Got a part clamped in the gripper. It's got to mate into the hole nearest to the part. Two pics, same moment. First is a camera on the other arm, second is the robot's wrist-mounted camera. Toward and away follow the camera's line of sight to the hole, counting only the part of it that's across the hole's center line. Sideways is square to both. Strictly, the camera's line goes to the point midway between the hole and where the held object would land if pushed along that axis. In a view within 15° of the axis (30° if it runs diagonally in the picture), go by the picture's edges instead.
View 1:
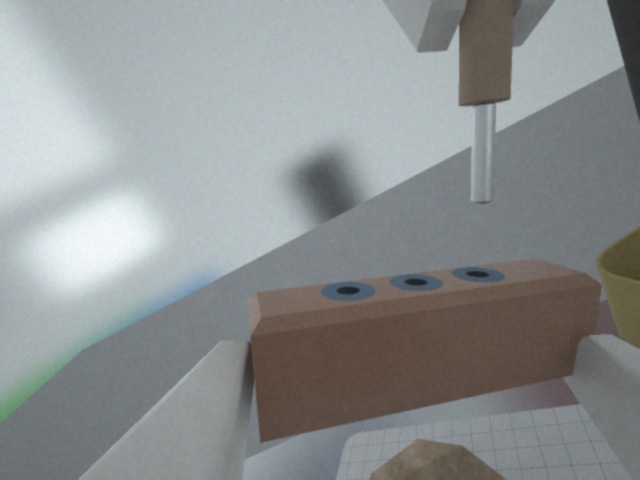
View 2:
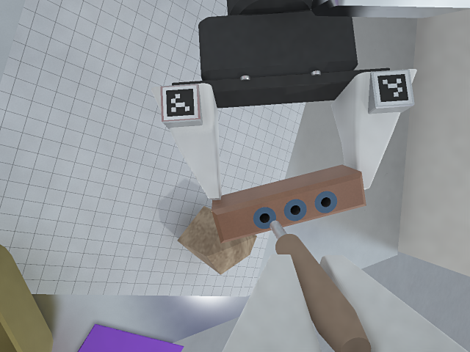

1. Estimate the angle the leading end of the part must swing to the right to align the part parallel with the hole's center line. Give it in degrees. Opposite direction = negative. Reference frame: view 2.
2.3
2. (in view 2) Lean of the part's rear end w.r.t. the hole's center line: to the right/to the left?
Right
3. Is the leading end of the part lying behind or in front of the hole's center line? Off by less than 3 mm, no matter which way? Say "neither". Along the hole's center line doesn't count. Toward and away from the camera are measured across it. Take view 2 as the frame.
neither
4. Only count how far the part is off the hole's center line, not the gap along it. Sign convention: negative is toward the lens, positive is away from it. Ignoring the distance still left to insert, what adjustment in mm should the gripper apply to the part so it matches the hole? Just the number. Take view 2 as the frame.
2
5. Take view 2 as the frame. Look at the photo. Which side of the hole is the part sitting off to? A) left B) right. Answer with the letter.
B
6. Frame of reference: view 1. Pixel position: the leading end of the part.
(481, 203)
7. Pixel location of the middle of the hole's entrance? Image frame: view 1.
(477, 274)
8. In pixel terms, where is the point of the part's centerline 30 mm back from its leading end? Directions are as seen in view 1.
(485, 27)
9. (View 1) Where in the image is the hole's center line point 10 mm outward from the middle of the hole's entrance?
(480, 226)
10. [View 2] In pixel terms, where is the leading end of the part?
(274, 224)
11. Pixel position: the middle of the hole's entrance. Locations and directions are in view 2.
(264, 218)
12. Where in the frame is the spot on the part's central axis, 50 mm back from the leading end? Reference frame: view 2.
(335, 319)
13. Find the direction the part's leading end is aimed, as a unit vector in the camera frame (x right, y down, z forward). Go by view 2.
[-0.11, -0.21, 0.97]
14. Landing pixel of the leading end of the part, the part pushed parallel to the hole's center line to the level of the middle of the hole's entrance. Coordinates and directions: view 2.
(267, 211)
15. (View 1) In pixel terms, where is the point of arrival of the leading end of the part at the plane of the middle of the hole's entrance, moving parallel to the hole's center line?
(477, 279)
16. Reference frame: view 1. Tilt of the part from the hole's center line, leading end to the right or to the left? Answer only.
Right
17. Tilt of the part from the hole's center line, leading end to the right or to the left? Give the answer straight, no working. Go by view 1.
Right
